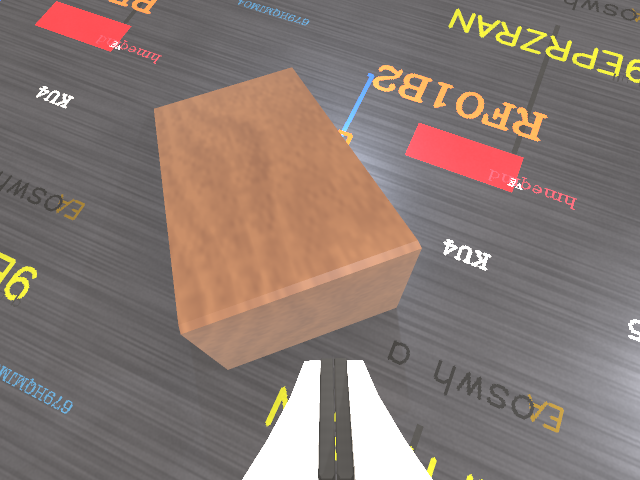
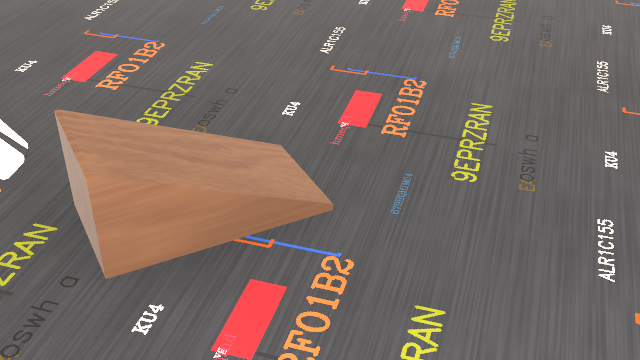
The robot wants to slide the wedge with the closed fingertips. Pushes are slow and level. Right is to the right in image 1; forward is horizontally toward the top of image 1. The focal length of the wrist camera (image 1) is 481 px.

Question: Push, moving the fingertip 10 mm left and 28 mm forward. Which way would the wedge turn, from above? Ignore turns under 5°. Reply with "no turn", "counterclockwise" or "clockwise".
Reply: no turn
